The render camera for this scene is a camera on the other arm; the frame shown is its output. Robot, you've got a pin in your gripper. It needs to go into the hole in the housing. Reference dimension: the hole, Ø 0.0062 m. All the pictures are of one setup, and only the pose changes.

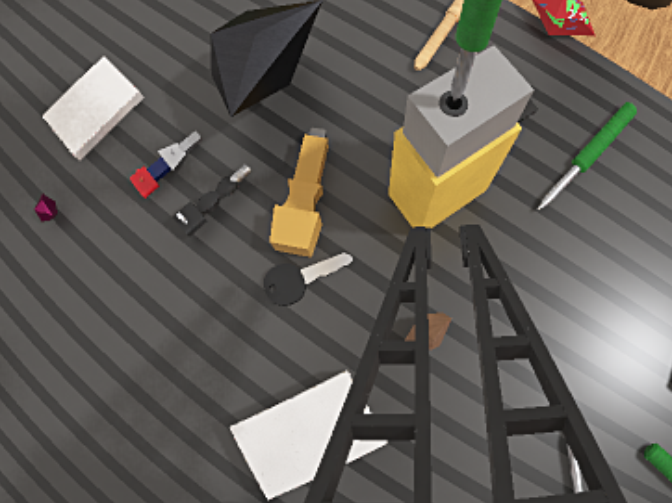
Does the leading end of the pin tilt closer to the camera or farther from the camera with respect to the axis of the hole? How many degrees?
0°

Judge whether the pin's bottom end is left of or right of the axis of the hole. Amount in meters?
0.000 m

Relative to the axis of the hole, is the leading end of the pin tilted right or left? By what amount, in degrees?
0°
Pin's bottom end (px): (454, 100)
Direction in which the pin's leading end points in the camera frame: [-0.01, 0.39, 0.92]

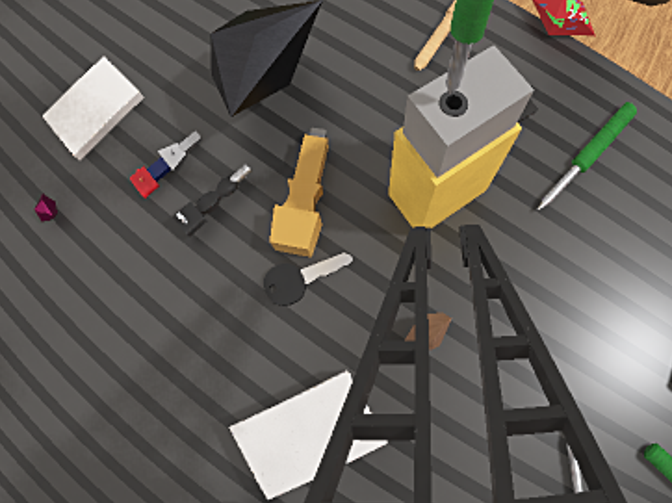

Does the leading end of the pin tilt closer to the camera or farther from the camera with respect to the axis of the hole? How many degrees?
0°

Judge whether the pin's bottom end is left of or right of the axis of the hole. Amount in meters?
0.002 m left

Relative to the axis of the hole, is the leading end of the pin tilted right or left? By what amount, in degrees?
0°
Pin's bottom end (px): (449, 94)
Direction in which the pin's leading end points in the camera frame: [-0.01, 0.39, 0.92]

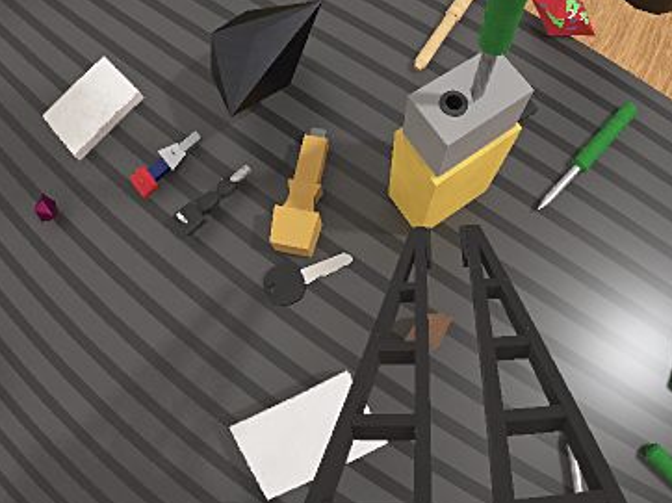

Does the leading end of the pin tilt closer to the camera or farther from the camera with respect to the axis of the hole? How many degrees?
1° farther

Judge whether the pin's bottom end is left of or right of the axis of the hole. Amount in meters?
0.007 m right

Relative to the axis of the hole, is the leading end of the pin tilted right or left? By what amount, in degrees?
0°
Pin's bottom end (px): (474, 101)
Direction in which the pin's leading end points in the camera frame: [0.00, 0.38, 0.92]

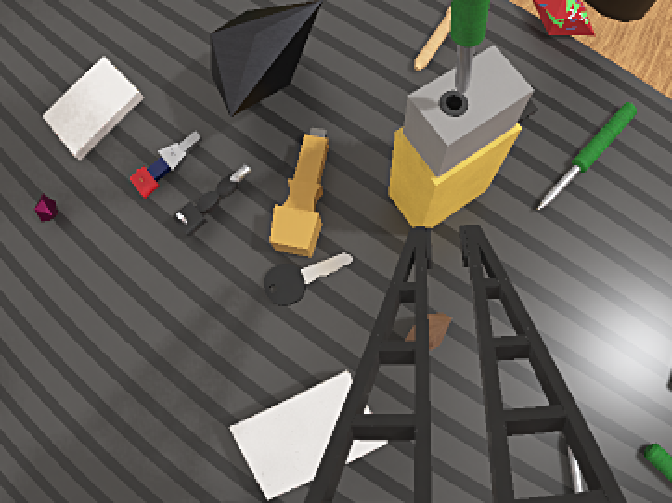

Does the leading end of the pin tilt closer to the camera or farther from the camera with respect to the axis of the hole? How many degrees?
3° farther

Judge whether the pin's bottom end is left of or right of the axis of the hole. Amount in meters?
0.002 m right

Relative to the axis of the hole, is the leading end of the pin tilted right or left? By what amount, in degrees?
5° right
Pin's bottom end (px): (460, 95)
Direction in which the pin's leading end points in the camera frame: [0.08, 0.37, 0.92]

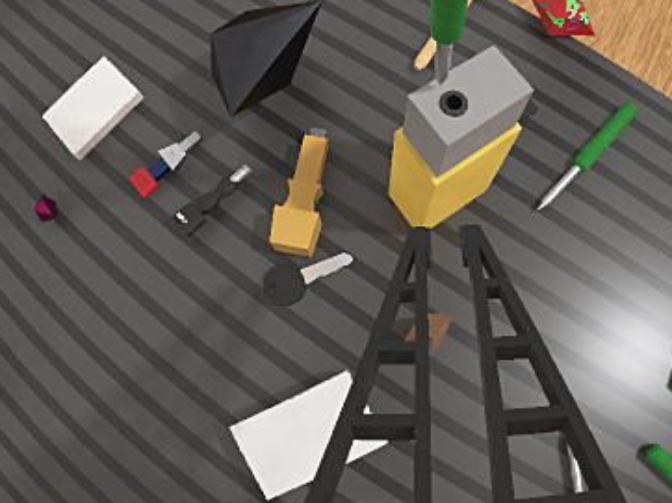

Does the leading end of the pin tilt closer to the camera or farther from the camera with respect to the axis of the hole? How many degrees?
6° farther

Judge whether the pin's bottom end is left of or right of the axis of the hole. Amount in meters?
0.007 m left

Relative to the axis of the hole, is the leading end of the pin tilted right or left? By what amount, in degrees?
2° right
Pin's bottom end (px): (440, 84)
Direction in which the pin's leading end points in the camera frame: [0.06, 0.31, 0.95]

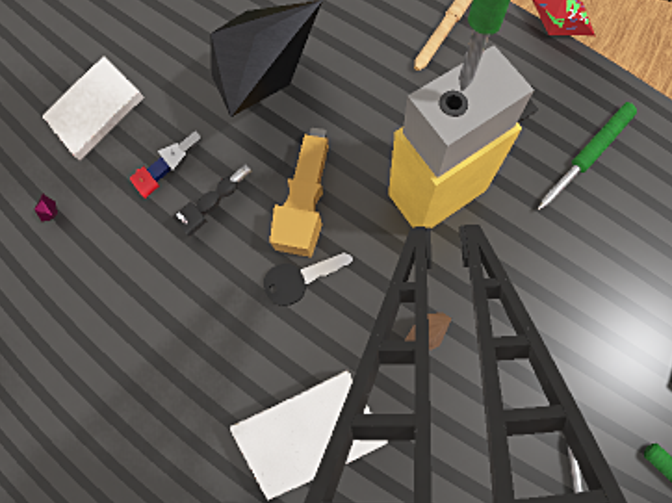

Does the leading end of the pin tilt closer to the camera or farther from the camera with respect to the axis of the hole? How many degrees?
3° closer

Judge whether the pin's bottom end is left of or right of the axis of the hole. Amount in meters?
0.002 m right

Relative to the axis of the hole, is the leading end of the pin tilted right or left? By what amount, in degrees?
1° left
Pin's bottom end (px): (462, 90)
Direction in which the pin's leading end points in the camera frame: [-0.05, 0.44, 0.90]

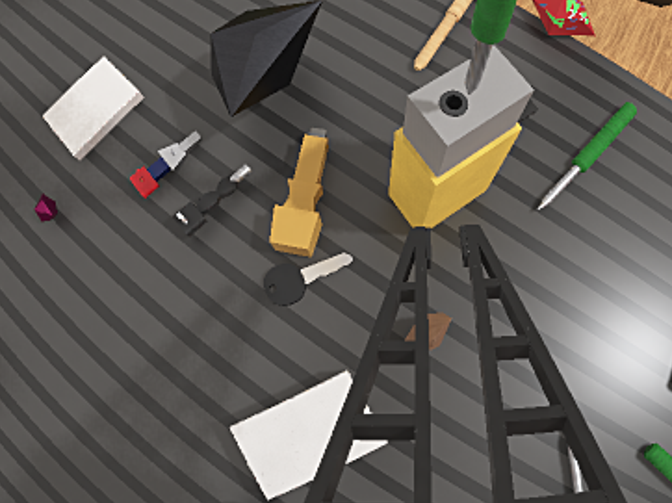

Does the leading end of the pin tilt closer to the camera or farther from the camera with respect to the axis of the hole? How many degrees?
1° farther

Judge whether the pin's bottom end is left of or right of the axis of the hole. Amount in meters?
0.004 m right

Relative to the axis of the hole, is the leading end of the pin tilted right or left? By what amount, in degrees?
1° right
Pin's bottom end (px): (468, 94)
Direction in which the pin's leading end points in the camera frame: [0.00, 0.38, 0.93]

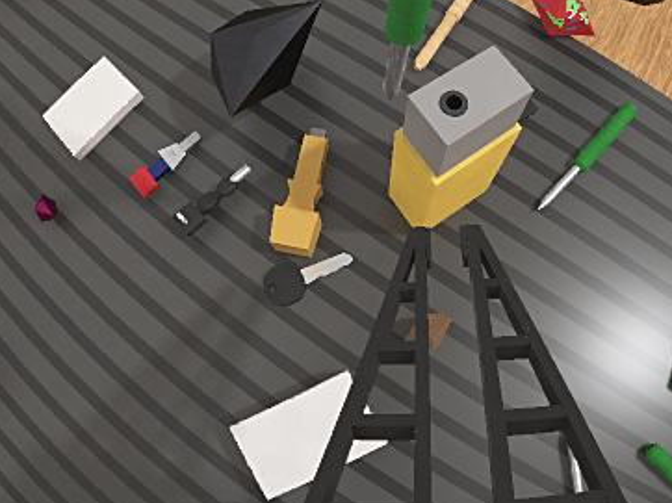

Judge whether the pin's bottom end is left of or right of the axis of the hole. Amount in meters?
0.022 m left

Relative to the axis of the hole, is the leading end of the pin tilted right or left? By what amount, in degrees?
4° left
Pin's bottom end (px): (388, 100)
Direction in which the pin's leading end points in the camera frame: [-0.08, 0.39, 0.92]
